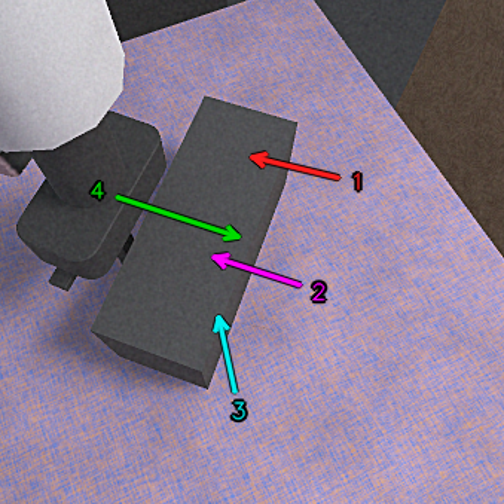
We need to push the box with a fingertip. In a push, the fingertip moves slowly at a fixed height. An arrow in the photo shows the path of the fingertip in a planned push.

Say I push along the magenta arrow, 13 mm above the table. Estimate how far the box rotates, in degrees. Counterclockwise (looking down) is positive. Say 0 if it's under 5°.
0
